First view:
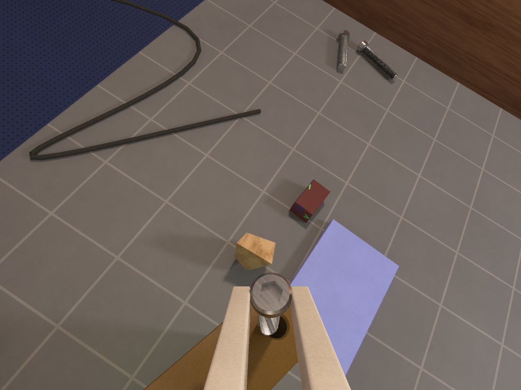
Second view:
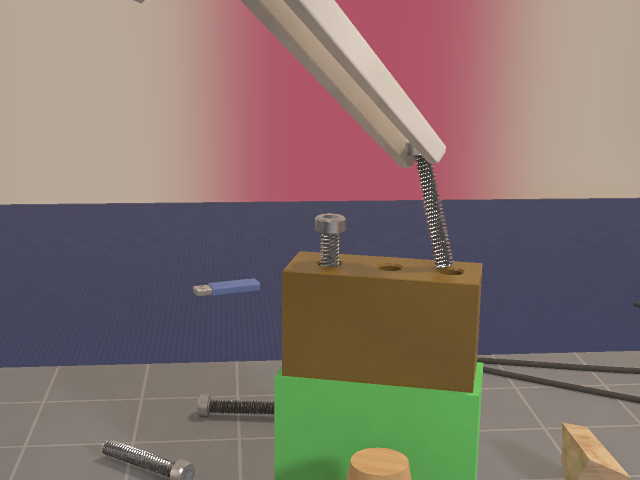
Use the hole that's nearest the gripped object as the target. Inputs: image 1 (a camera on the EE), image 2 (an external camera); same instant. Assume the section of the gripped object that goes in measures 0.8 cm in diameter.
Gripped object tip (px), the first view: (268, 325)
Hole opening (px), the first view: (276, 325)
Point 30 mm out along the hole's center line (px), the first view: (301, 303)
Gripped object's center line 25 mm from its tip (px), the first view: (269, 311)
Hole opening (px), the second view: (451, 271)
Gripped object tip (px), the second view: (444, 266)
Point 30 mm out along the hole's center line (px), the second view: (454, 198)
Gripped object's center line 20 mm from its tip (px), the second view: (435, 218)
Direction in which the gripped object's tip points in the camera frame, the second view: [0.20, 0.98, 0.09]
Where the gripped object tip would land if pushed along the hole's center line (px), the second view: (444, 269)
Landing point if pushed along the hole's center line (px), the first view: (267, 325)

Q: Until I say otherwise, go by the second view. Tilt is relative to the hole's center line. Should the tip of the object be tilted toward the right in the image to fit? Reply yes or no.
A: no

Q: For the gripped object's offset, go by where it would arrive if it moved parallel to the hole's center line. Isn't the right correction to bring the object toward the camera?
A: Yes

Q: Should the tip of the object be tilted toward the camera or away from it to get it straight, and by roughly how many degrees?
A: Away from the camera, 8°

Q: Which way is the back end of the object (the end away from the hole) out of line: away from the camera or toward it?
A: Away from the camera

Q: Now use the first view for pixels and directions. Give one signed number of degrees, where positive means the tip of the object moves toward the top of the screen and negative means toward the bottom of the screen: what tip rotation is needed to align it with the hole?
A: -5

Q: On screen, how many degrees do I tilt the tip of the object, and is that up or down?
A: 5°, down
